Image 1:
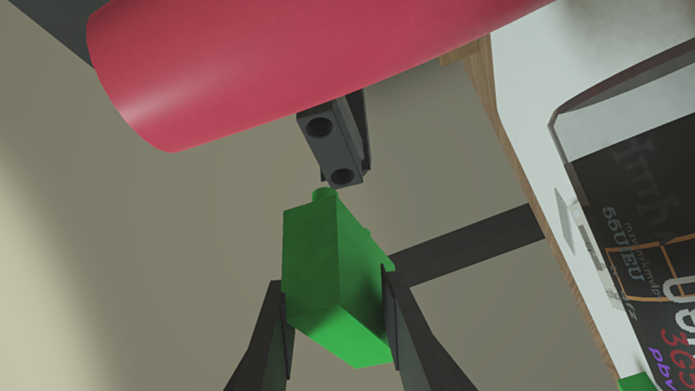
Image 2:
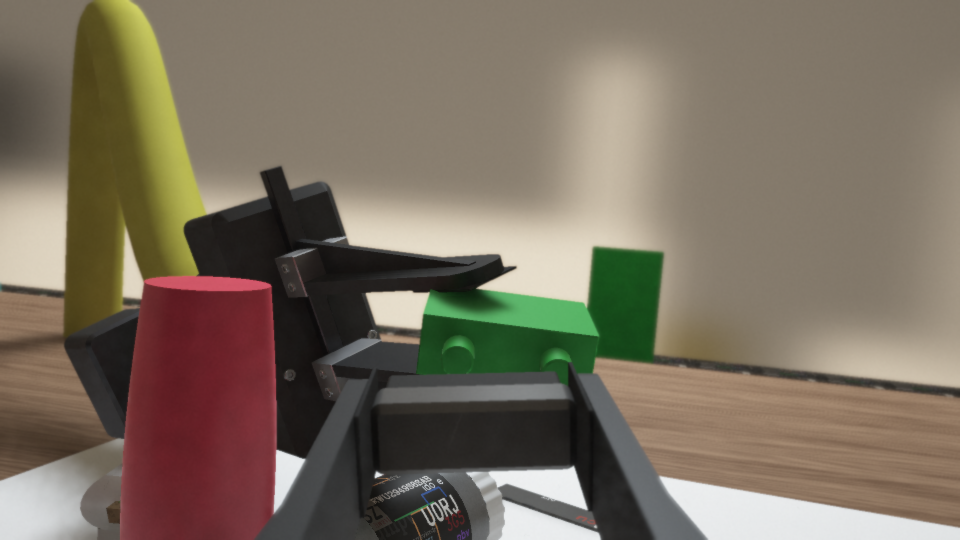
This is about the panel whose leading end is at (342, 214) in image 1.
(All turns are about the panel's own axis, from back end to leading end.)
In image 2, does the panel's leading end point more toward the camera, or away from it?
Toward
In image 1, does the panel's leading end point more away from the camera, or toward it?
Away
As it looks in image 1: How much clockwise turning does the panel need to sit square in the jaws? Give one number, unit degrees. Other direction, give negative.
24
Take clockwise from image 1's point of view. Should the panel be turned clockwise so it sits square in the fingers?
Yes
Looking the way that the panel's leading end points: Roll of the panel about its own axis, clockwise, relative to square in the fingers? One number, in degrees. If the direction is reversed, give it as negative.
-24
